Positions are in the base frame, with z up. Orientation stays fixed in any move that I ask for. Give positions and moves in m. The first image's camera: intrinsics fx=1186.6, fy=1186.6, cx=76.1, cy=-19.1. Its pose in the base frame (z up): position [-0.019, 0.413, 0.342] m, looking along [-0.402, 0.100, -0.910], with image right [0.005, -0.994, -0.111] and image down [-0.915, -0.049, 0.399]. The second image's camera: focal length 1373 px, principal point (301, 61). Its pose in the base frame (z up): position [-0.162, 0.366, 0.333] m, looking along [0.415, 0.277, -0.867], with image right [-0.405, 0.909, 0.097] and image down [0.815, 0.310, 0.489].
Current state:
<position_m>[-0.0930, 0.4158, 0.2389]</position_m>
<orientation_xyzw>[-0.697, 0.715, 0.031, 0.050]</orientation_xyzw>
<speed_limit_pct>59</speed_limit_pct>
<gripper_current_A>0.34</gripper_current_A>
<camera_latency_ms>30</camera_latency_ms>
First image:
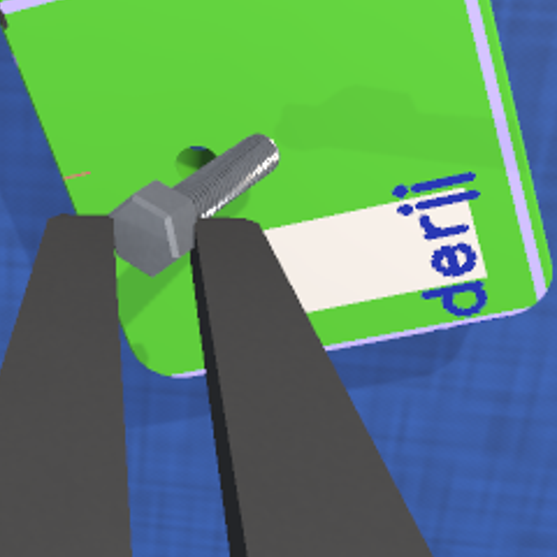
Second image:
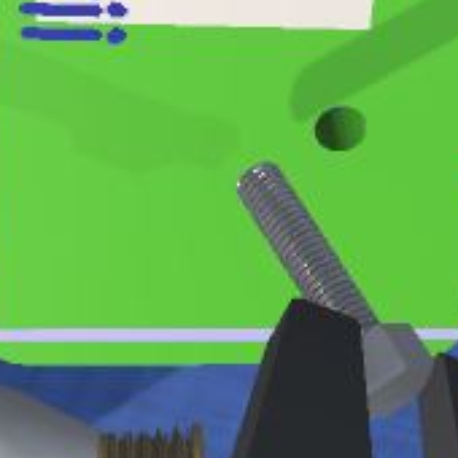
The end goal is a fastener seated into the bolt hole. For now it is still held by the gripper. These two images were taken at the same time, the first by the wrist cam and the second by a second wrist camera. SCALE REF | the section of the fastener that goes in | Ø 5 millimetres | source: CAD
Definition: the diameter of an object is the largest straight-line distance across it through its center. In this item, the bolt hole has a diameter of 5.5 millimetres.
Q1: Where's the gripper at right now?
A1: [-0.0930, 0.4158, 0.2389]
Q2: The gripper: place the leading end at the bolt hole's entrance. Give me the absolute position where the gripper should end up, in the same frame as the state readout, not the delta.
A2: [-0.0985, 0.4233, 0.2338]
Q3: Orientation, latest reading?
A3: [-0.697, 0.715, 0.031, 0.050]
